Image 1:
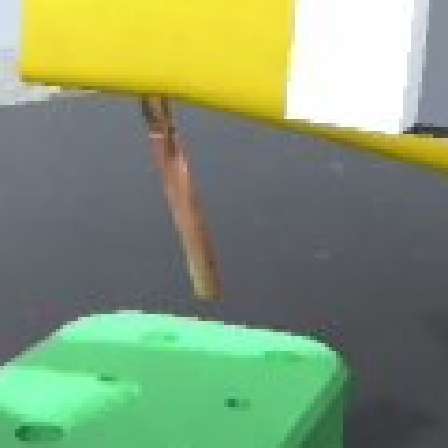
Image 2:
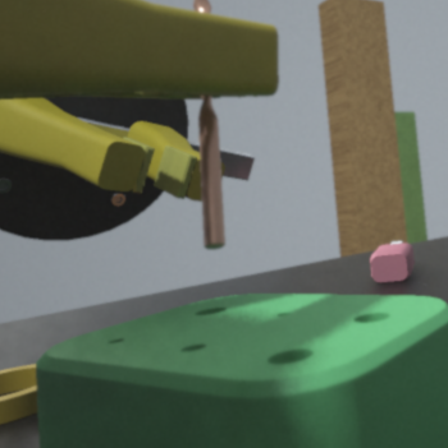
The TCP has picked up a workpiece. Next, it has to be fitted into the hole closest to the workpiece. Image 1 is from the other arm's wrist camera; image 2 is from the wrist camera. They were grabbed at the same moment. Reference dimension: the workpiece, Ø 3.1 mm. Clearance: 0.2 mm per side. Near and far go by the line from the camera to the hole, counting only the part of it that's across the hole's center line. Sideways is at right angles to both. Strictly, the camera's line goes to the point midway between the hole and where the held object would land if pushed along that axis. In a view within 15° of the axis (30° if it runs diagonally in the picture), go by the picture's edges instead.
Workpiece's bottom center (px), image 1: x=209, y=293
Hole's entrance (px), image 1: x=239, y=403
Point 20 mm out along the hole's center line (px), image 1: x=246, y=249
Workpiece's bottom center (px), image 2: x=214, y=247
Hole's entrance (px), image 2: x=193, y=347
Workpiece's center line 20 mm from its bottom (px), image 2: x=208, y=129
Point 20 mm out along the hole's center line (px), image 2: x=183, y=209
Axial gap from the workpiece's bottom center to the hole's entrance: 14 mm
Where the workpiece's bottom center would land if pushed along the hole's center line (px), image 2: x=221, y=338
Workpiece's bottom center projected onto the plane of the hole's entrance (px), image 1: x=206, y=396
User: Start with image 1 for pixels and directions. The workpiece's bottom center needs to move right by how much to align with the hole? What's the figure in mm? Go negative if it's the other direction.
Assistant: 4
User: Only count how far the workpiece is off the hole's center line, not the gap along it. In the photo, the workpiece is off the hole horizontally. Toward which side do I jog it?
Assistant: The right side
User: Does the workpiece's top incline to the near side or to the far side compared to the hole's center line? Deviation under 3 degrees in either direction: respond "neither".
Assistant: Near side
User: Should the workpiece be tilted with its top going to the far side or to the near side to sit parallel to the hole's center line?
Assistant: Far side
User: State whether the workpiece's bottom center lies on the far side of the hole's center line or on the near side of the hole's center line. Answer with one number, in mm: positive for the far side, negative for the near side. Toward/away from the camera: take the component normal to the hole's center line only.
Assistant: 2
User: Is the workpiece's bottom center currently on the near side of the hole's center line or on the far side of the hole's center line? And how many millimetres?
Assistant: Far side, 2 mm
